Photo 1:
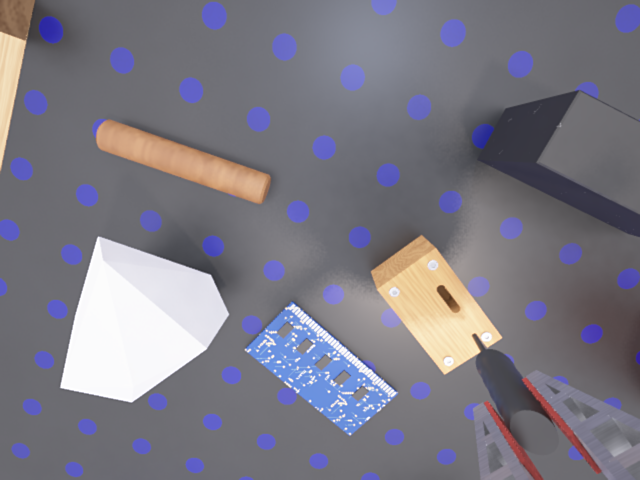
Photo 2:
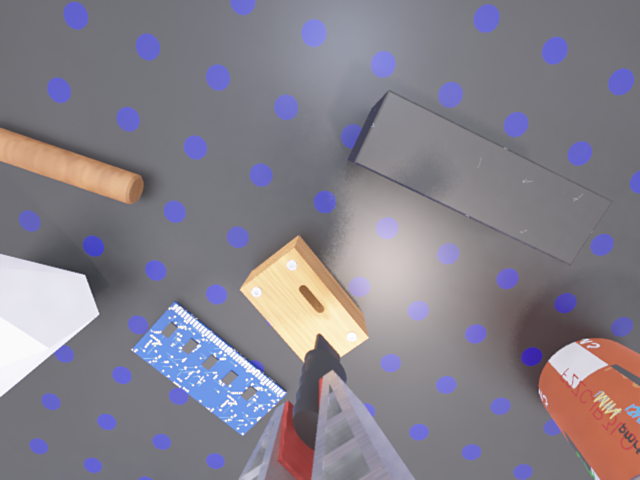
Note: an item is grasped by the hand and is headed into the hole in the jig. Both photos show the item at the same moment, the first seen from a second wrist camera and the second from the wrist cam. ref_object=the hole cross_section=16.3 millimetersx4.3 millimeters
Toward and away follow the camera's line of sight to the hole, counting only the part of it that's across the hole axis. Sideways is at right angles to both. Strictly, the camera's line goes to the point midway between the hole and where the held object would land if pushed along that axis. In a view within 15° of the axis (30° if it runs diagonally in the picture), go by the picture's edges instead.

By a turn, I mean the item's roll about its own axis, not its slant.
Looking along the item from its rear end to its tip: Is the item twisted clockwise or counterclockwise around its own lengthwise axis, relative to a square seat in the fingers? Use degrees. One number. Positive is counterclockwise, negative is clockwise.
1
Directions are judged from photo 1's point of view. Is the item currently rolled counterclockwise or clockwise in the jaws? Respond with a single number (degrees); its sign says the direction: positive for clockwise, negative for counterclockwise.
-1
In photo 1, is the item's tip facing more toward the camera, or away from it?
away
